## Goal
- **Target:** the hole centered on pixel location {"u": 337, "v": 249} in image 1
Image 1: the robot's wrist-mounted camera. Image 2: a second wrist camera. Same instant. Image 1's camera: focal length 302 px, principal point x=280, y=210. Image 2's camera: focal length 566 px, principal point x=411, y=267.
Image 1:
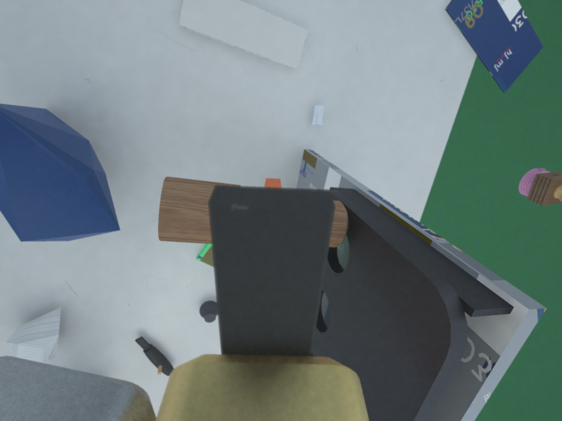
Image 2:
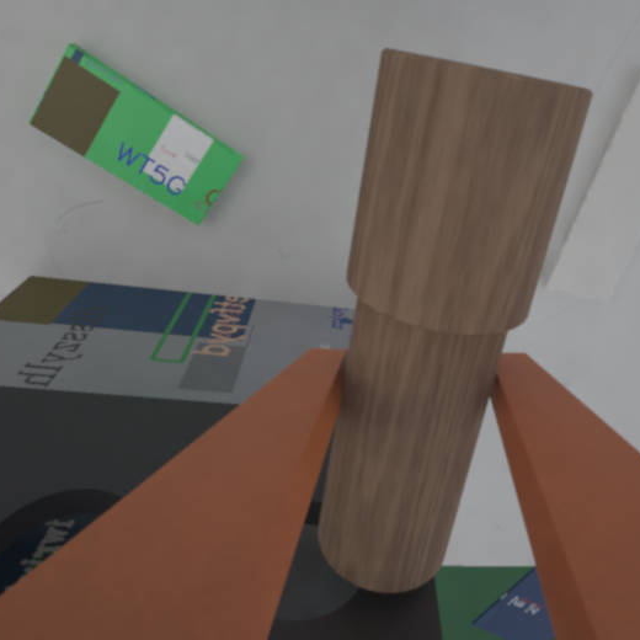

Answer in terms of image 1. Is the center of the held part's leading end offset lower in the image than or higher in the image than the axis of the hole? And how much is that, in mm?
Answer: Higher, 14.2 mm
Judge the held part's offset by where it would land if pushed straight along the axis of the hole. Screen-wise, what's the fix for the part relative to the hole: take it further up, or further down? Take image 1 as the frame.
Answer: Take it further down on the screen.
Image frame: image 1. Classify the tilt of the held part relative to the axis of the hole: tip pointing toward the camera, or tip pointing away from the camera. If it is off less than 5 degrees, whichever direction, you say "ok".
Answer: ok
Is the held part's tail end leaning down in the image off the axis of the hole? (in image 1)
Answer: No
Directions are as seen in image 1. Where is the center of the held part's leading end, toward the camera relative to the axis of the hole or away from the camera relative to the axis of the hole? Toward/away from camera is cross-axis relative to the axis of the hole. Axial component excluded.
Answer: Toward
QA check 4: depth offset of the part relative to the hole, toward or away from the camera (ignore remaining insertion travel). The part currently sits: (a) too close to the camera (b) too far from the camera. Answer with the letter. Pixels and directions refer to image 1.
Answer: a
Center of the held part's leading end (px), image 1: x=338, y=224
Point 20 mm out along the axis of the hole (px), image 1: x=304, y=249
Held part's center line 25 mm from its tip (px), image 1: x=295, y=220
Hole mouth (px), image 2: x=301, y=554
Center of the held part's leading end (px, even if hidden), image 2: x=381, y=541
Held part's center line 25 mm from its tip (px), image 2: x=404, y=439
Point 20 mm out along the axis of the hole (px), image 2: x=311, y=477
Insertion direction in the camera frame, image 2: [-0.17, 0.90, 0.41]
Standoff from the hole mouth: 2.4 mm
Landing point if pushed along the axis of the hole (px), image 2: x=379, y=550
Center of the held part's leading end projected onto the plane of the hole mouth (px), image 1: x=342, y=224
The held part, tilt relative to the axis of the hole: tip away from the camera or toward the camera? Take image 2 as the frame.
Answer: Toward
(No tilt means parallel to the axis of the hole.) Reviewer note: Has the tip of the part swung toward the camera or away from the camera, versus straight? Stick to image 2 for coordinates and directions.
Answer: The tip has swung 3.4° toward the camera.
